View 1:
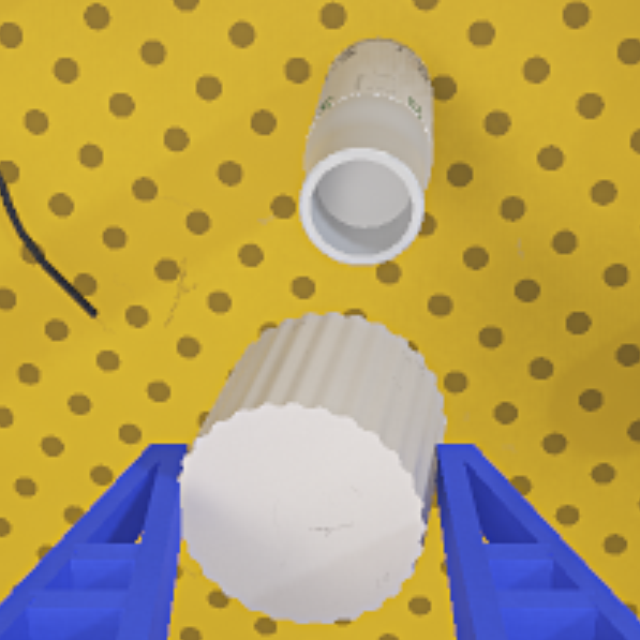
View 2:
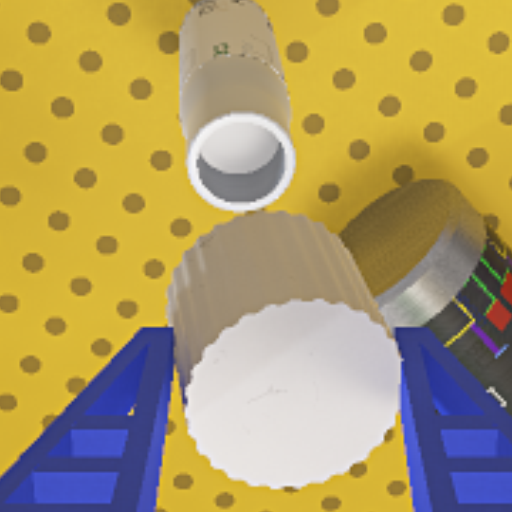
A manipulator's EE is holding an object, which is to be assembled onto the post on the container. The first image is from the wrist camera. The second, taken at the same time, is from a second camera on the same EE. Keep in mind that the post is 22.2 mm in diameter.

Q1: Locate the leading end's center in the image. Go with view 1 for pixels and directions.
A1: (335, 413)

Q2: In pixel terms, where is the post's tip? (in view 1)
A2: (361, 208)

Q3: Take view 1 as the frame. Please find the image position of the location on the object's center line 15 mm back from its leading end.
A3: (314, 470)

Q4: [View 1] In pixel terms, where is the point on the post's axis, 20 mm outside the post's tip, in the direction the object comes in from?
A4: (355, 249)

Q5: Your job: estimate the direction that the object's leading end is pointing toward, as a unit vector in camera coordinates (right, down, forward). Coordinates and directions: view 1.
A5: [0.19, -0.34, 0.92]

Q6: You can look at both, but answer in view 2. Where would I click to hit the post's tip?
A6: (241, 163)

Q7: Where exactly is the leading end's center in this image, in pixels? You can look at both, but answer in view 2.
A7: (263, 298)

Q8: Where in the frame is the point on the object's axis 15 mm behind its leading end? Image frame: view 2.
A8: (281, 352)

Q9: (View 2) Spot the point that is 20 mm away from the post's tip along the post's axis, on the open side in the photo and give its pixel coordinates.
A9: (246, 206)

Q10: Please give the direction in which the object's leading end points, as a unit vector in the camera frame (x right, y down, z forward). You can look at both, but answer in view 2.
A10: [-0.19, -0.39, 0.90]

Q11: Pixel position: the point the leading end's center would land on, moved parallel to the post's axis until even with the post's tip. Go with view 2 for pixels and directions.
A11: (242, 135)

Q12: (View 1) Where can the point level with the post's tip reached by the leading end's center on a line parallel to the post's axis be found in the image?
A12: (359, 241)

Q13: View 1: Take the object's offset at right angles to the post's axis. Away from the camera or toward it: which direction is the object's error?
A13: Away from the camera.

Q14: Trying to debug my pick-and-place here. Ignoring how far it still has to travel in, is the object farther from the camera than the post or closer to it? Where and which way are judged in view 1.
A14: Farther

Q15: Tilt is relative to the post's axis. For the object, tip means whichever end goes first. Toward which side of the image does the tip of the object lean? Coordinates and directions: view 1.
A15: Right

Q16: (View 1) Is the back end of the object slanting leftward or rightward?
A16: It slants leftward.
